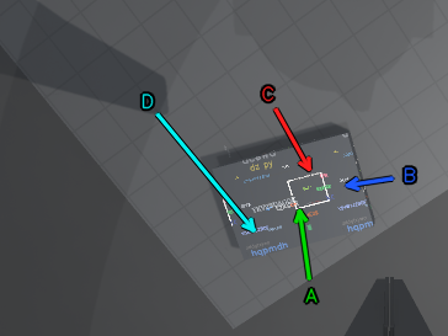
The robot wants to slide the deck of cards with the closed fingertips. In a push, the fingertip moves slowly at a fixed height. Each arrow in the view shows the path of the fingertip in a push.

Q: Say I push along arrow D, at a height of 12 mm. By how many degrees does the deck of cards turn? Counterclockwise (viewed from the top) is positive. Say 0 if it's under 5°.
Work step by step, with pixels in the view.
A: The push goes from (157, 114) to (253, 230).
In the view, it goes mostly down.
The center of mass is at (296, 195).
The push's line passes left of the center of mass.
Pushing down, left of the center of mass, turns it counterclockwise.
Answer: 28
